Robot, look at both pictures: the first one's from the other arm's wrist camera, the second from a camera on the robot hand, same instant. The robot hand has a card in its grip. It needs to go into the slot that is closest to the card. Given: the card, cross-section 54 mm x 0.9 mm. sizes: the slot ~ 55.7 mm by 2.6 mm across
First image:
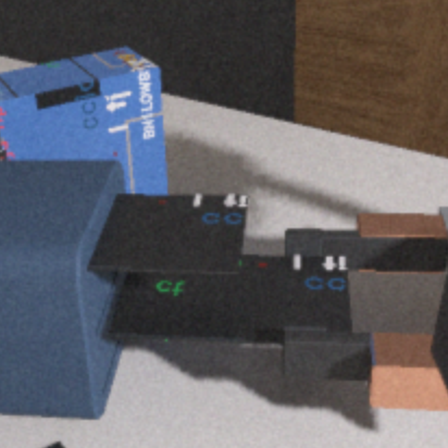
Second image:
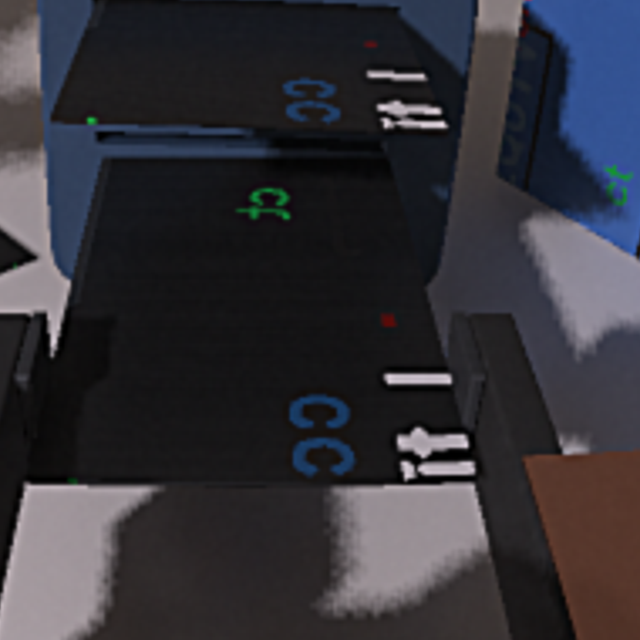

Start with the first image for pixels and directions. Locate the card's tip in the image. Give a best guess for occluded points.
[121, 292]
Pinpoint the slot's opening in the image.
[110, 290]
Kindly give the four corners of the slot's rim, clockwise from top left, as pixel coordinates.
[123, 249], [124, 254], [95, 337], [95, 331]
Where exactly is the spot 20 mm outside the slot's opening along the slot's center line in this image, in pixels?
[162, 291]
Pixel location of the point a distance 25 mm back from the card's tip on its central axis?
[185, 294]
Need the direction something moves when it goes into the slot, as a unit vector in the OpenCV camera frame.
[-0.99, -0.01, 0.16]
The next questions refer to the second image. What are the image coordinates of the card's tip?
[245, 157]
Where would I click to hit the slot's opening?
[240, 141]
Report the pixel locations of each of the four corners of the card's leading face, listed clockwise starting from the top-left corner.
[110, 155], [381, 155], [380, 160], [110, 160]
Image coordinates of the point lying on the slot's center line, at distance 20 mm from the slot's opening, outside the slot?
[241, 191]
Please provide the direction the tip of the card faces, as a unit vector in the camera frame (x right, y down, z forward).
[0.00, -0.51, 0.86]
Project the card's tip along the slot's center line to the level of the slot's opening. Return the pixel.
[245, 148]
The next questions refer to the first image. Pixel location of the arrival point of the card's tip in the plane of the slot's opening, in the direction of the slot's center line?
[111, 291]
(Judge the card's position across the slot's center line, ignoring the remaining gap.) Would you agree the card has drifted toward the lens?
No
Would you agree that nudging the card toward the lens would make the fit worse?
No
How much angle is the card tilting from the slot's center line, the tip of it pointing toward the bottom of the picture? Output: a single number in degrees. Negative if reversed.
0.0
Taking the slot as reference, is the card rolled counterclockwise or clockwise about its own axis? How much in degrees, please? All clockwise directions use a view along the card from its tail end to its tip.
counterclockwise, 2.0 degrees
